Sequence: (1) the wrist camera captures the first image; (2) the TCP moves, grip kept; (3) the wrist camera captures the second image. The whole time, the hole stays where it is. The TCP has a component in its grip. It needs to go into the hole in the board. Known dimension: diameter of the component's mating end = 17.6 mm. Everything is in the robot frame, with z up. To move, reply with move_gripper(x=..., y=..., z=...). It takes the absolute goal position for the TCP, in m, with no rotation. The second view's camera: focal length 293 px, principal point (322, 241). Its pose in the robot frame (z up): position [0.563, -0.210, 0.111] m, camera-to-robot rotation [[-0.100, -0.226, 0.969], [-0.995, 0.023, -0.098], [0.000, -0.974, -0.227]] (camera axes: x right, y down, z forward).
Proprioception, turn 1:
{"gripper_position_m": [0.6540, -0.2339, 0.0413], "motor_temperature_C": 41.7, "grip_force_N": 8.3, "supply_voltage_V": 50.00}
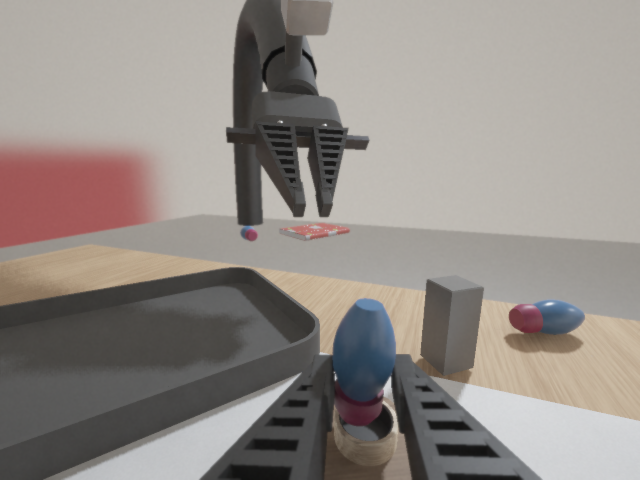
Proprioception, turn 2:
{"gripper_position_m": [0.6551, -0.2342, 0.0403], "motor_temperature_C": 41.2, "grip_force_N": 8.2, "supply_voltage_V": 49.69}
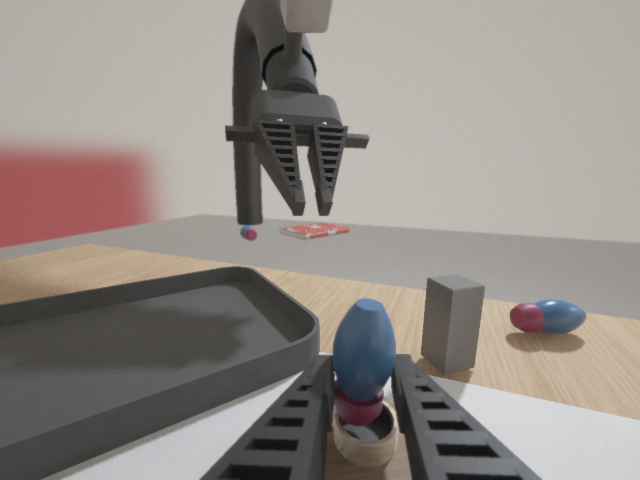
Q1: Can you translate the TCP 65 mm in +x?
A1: move_gripper(x=0.7201, y=-0.2342, z=0.0403)
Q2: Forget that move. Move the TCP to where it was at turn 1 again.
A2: move_gripper(x=0.6540, y=-0.2339, z=0.0413)
